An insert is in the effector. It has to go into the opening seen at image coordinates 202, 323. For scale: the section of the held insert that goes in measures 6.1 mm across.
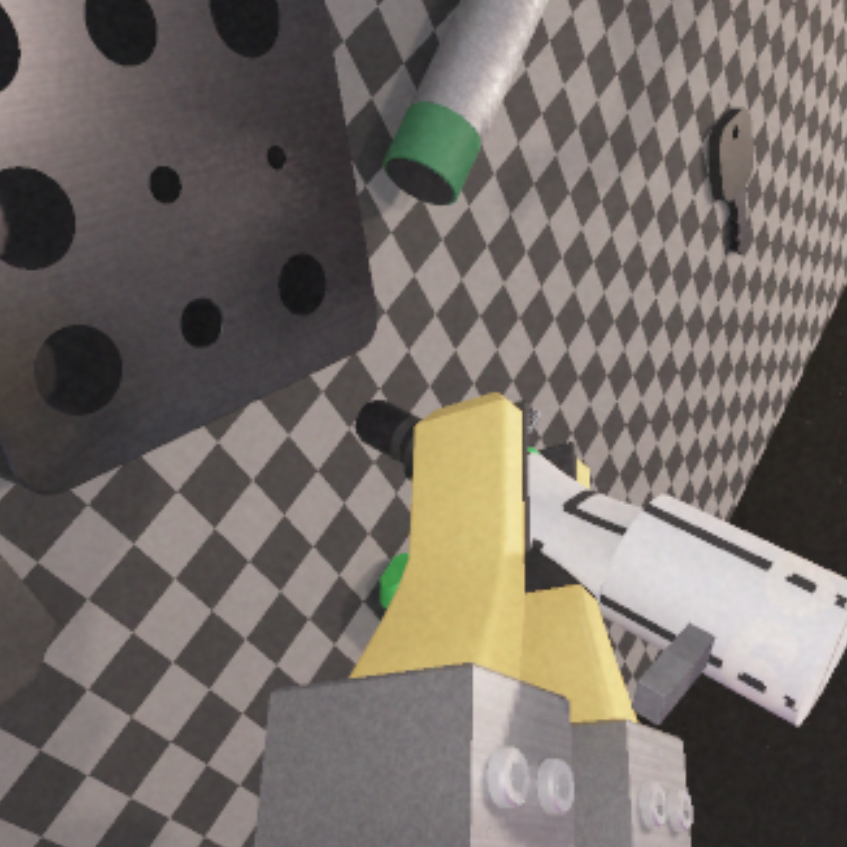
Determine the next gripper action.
Swing the insert's back end 11 degrees up in the image and 5 degrees closer to the camera, pivoting on its tip. Shift the insert 0.75 cm up in the image and 0.73 cm closer to the camera. Then push it straight in.
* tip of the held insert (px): (369, 419)
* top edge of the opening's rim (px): (207, 299)
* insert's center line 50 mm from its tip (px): (719, 599)
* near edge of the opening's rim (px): (182, 318)
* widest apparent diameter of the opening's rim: 49 px
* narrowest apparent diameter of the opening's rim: 41 px
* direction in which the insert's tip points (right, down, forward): [-0.79, -0.40, 0.46]
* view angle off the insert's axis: 53 degrees
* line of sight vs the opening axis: 36 degrees
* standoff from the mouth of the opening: 2.76 cm
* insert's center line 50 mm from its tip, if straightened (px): (735, 511)
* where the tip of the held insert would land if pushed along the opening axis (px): (234, 385)
